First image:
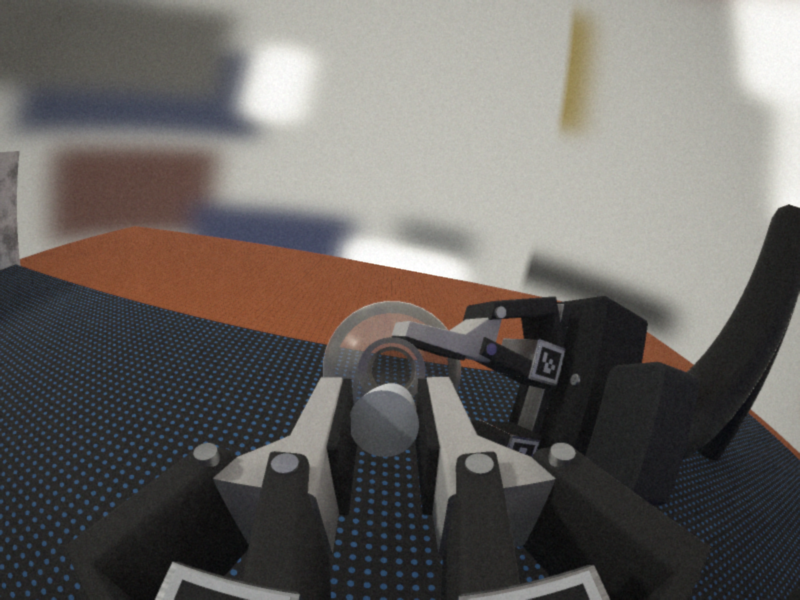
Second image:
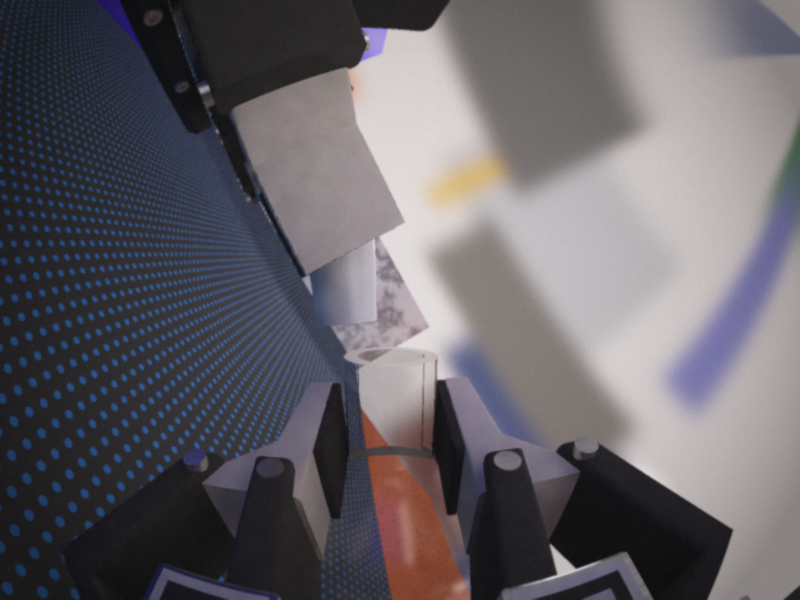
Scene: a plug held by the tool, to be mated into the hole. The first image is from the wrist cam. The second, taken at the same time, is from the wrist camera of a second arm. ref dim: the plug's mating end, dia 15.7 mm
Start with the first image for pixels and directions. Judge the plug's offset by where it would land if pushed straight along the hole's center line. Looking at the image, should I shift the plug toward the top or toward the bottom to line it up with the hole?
Shift it toward the top of the image.
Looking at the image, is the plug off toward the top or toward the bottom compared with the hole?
It's off toward the bottom of the image.
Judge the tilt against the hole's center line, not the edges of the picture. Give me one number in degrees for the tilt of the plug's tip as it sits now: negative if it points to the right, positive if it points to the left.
-4.3°
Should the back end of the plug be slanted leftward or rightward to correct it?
It should be slanted rightward.
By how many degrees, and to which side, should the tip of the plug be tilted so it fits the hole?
4.3° to the left
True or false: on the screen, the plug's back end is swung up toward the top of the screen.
False
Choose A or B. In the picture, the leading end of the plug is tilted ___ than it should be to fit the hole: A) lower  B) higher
B
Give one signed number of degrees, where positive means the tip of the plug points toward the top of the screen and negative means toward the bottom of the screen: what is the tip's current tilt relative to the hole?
4.5
